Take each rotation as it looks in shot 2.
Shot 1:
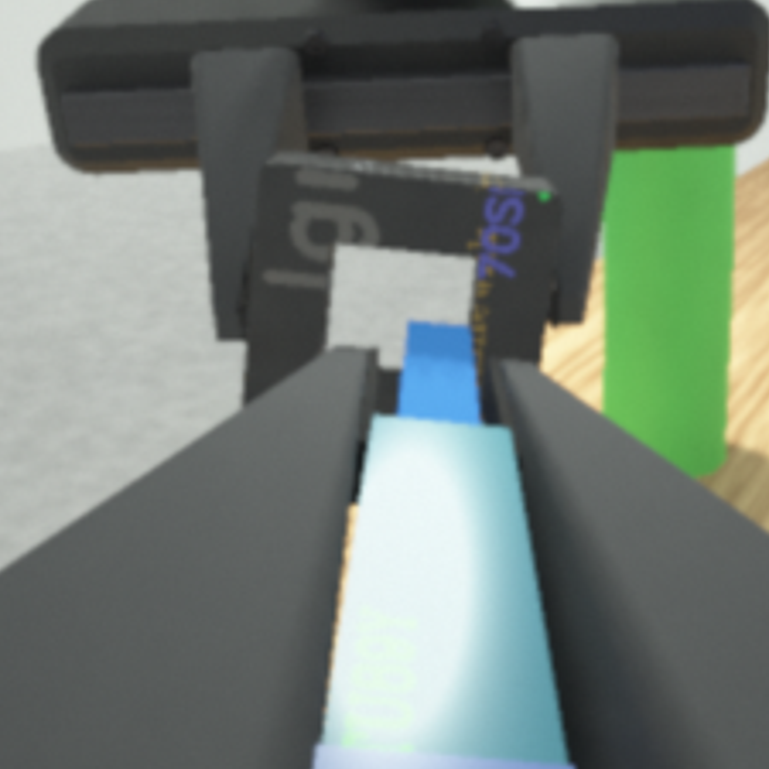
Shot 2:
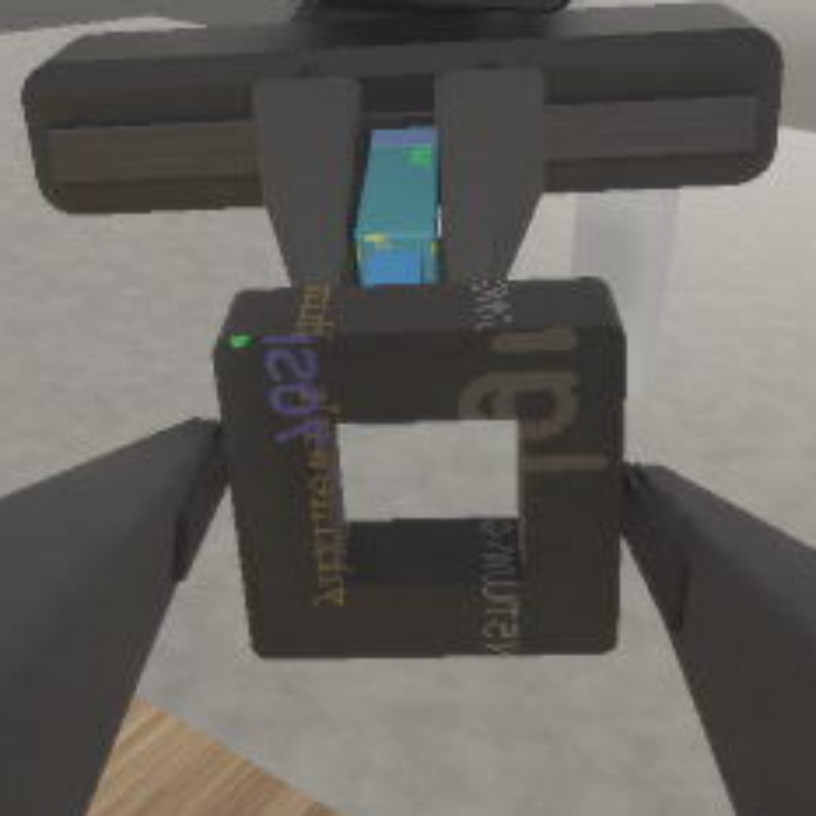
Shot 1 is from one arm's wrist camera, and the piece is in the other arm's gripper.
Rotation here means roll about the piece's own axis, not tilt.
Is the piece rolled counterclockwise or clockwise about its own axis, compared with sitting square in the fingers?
Counterclockwise
